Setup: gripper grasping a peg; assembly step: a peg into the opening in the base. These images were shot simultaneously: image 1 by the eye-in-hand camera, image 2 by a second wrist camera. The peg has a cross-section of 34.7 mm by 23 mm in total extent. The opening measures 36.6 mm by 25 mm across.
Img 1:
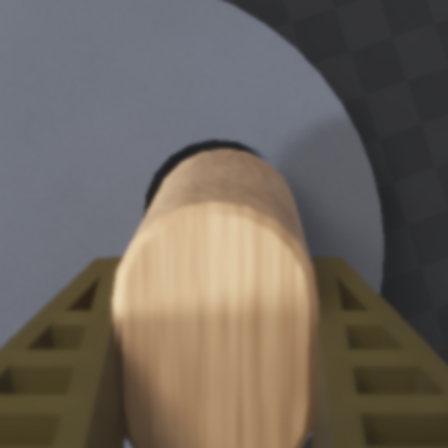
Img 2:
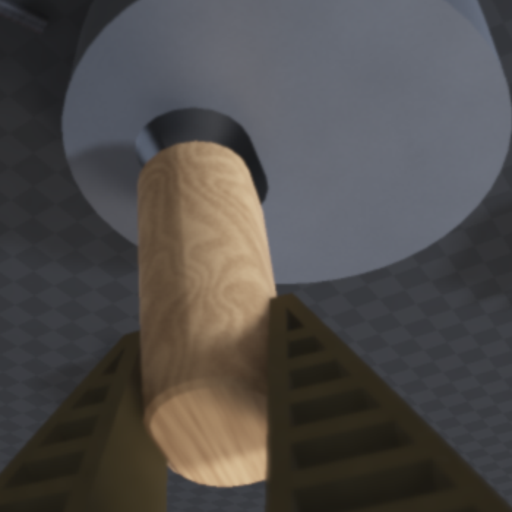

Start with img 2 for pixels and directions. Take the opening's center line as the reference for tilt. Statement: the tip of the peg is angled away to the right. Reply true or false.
false
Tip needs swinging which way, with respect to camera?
Toward the camera.
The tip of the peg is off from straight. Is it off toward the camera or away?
away
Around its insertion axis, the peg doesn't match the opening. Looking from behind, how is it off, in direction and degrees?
Clockwise by 3°
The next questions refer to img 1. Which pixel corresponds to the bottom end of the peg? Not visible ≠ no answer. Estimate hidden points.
[225, 255]
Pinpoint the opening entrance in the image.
[219, 247]
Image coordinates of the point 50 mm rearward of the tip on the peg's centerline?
[217, 336]
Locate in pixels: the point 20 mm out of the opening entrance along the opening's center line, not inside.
[231, 264]
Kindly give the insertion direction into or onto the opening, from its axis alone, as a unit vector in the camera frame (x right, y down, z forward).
[-0.13, -0.22, 0.97]
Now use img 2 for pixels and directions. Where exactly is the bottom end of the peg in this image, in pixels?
[201, 201]
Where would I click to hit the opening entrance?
[203, 169]
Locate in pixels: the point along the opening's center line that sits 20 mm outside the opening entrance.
[200, 239]
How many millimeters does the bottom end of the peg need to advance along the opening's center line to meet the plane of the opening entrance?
9.6 mm
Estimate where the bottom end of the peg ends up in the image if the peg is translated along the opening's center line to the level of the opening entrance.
[203, 169]
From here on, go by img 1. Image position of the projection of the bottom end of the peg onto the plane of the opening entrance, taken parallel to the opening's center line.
[219, 247]
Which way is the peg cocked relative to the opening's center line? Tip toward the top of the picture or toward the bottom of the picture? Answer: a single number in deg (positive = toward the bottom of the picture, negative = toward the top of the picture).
-3
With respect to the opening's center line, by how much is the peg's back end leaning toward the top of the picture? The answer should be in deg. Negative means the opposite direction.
-3
